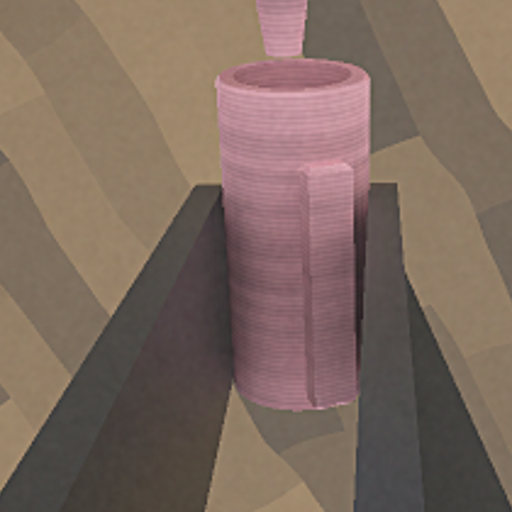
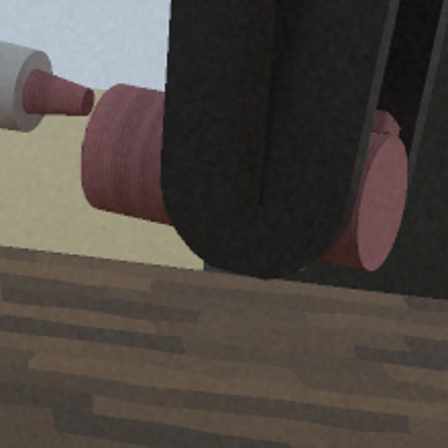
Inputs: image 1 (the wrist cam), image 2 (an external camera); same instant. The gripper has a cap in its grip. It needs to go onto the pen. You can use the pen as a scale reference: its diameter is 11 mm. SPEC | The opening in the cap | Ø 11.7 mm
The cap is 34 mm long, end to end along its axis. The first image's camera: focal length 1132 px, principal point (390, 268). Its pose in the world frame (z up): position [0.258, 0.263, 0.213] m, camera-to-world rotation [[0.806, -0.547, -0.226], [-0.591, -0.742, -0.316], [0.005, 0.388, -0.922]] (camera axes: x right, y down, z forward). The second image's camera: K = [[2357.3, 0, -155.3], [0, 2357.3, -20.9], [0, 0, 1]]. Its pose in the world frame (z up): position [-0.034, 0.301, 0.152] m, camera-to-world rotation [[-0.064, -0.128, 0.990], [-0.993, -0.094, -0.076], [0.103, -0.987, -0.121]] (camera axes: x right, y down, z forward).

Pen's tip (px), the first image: (283, 53)
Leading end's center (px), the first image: (292, 74)
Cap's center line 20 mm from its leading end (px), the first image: (299, 261)
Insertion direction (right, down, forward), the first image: [0.00, -0.92, -0.39]
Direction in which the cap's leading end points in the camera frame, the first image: [0.00, -0.92, -0.39]
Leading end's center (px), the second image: (108, 146)
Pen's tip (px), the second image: (88, 102)
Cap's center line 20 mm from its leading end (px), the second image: (267, 179)
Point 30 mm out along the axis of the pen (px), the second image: (329, 150)
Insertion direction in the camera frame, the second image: [-0.84, -0.15, 0.52]
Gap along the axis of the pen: 3 mm
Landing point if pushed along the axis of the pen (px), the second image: (84, 141)
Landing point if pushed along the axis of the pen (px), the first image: (291, 43)
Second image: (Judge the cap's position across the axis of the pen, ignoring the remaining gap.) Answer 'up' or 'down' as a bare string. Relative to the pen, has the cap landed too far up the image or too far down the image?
down
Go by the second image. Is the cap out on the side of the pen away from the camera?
Yes
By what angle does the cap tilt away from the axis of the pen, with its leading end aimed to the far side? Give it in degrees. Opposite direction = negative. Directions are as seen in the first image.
0
